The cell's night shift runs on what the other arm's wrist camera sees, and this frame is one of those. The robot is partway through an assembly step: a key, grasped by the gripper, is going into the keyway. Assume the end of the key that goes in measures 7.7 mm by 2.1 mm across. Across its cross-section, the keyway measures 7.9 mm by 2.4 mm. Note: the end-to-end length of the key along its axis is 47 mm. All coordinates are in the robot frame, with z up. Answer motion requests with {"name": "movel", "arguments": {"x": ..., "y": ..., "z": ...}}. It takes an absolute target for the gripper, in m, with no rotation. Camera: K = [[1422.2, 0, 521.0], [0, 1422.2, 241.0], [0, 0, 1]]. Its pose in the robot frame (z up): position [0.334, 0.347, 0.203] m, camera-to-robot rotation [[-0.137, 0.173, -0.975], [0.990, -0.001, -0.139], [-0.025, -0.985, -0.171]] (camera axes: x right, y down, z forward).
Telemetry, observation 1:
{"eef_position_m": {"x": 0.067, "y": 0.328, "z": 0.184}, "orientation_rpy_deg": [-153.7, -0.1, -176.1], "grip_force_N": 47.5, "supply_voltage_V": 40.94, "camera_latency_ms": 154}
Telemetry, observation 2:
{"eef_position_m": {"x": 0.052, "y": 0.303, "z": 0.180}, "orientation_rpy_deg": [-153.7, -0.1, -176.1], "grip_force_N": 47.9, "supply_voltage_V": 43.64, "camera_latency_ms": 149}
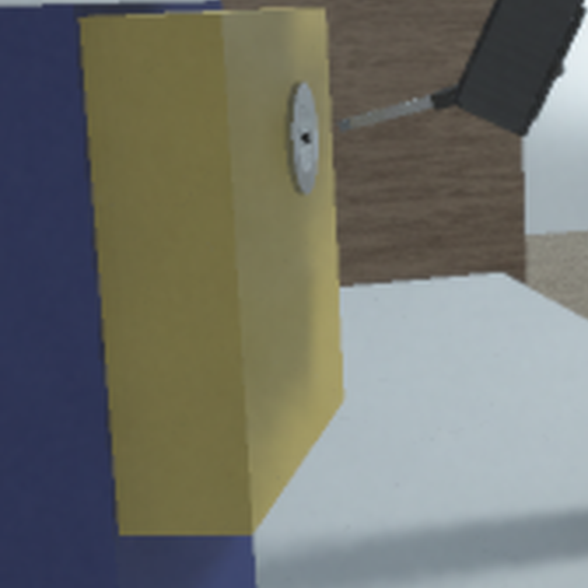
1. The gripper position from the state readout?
{"x": 0.052, "y": 0.303, "z": 0.180}
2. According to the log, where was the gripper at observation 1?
{"x": 0.067, "y": 0.328, "z": 0.184}
